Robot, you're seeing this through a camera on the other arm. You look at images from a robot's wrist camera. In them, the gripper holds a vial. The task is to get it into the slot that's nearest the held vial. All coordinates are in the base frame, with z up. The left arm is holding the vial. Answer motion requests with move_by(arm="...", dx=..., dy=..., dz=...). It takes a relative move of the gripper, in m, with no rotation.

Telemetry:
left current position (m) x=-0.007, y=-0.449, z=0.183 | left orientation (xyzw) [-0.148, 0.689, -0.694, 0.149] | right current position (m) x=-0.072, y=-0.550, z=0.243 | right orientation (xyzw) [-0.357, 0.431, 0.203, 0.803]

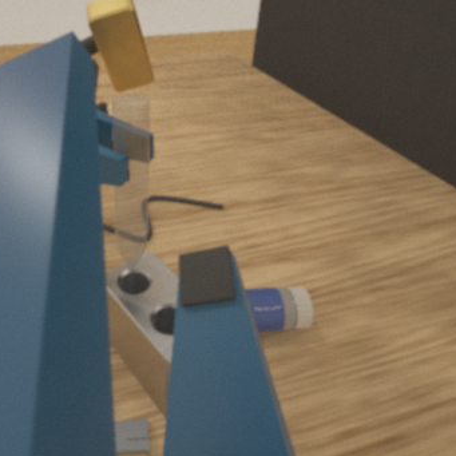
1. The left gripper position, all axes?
x=-0.007, y=-0.449, z=0.183

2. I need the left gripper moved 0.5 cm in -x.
move_by(arm="left", dx=-0.005, dy=0.000, dz=0.000)

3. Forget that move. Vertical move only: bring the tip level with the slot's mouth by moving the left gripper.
move_by(arm="left", dx=0.000, dy=0.000, dz=-0.013)
